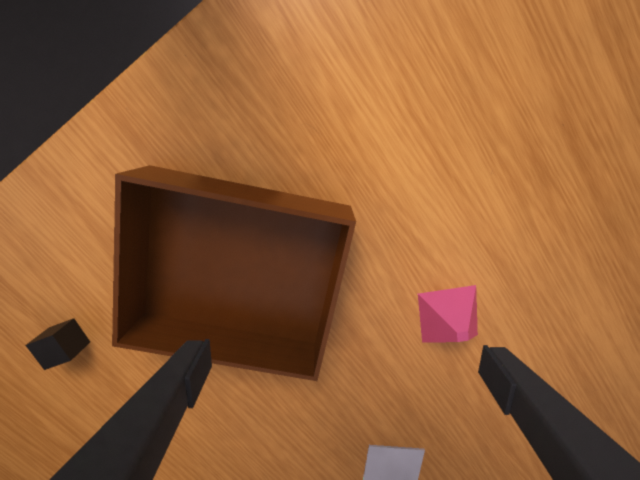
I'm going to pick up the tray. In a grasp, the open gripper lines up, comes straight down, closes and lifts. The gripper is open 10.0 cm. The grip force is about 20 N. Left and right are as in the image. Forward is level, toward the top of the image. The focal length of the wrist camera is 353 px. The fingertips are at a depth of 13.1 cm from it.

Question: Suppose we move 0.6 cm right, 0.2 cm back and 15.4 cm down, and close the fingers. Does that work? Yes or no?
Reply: Yes

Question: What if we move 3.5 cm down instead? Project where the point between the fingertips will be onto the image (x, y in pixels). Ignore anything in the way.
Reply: (340, 307)

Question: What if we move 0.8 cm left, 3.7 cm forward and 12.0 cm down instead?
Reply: (323, 194)

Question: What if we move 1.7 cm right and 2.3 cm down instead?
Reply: (381, 322)

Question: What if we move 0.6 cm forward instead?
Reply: (346, 340)

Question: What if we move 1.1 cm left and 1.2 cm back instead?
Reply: (317, 382)

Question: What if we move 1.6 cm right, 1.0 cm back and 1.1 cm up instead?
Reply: (391, 399)

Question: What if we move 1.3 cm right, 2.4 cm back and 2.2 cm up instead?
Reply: (385, 458)

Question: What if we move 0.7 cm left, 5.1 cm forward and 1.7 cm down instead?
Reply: (327, 210)
